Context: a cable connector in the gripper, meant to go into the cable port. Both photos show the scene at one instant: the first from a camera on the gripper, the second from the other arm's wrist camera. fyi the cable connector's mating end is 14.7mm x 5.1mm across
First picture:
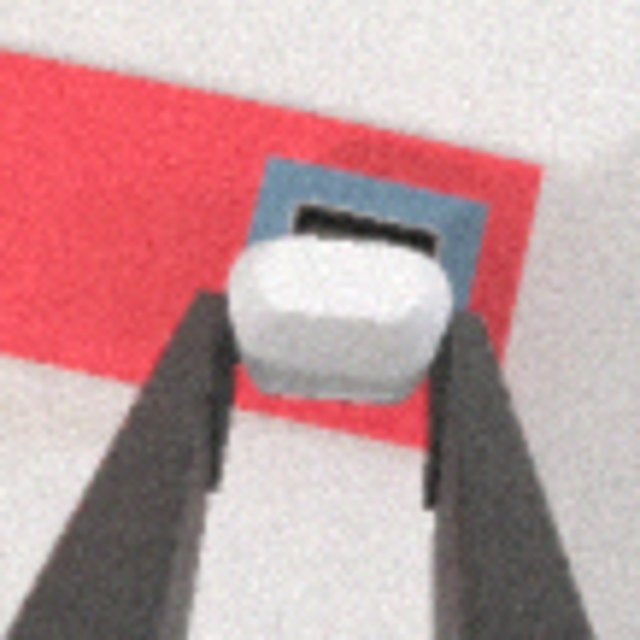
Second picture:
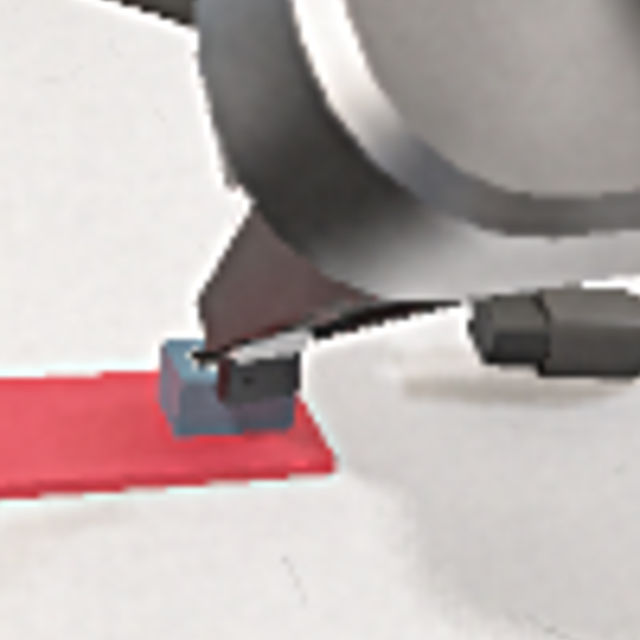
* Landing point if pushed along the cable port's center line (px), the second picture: (254, 399)
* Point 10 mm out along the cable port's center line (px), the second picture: (238, 312)
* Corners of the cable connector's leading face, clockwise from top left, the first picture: (263, 345), (405, 357), (402, 406), (258, 394)
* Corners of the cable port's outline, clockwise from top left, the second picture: (189, 351), (264, 347), (273, 362), (197, 367)
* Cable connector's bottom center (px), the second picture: (254, 394)
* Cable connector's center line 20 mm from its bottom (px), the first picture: (335, 340)
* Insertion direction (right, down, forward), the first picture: [0.02, 0.13, 0.99]
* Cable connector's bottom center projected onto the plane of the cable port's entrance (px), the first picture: (332, 377)
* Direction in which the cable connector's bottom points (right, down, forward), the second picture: [-0.11, 0.83, 0.54]
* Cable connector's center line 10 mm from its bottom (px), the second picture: (262, 349)
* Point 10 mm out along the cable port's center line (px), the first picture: (366, 219)

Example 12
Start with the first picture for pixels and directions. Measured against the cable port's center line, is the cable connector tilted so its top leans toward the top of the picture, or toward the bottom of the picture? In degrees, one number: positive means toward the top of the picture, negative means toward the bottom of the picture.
0
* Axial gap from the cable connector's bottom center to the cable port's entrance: 1 mm
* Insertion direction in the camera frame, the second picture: [-0.11, 0.83, 0.54]
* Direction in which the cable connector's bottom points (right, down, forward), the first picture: [0.02, 0.13, 0.99]

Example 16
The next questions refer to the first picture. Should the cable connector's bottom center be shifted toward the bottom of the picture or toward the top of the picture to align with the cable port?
Up
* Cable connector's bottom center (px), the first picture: (332, 375)

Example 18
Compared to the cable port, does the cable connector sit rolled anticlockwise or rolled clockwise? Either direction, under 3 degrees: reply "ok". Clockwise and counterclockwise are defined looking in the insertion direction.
Anticlockwise

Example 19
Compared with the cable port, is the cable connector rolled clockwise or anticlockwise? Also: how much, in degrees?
Anticlockwise, 8 degrees
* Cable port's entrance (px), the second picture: (231, 356)

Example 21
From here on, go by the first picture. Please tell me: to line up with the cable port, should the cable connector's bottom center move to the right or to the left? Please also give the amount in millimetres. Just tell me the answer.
Right, 3 mm

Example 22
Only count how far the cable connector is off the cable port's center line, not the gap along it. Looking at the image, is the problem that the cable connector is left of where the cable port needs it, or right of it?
It's left of it.
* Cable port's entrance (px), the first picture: (363, 242)

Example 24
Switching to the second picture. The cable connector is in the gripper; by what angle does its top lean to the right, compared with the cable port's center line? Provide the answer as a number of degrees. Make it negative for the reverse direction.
0

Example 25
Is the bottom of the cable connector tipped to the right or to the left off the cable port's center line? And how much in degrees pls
0 degrees
